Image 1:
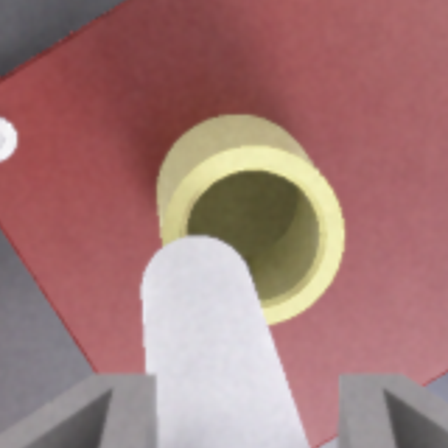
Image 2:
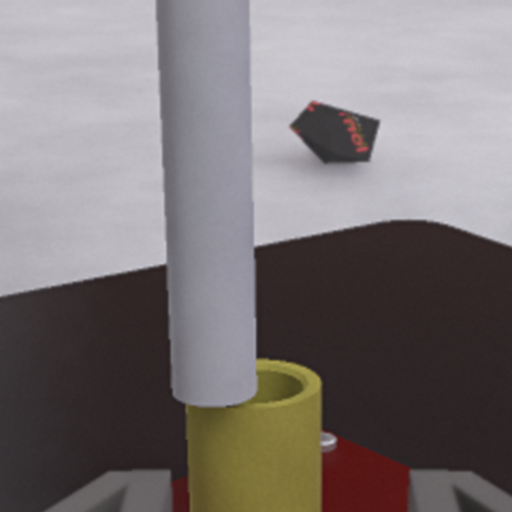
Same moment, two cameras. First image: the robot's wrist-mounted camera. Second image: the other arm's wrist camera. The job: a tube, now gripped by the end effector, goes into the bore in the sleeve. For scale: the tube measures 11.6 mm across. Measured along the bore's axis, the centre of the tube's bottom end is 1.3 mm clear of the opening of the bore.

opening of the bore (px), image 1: [253, 237]
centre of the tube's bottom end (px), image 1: [196, 290]
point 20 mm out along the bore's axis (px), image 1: [270, 281]
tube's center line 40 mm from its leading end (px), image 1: [219, 406]
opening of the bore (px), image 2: [253, 383]
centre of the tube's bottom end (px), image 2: [214, 390]
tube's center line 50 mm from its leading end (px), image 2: [202, 11]
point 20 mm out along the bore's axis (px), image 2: [250, 244]
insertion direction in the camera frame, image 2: [0.01, 0.90, 0.43]
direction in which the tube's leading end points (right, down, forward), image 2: [0.01, 0.90, 0.43]
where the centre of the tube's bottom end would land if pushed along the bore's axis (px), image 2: [214, 399]
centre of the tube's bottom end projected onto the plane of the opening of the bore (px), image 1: [196, 287]

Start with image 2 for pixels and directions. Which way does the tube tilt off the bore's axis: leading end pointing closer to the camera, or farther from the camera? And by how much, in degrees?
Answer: 0°

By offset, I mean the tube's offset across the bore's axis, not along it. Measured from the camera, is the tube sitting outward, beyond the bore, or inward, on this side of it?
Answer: Inward

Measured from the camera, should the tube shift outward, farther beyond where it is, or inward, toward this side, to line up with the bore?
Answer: Outward

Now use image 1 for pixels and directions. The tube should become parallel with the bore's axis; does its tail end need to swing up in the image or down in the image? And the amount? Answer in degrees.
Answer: 0°
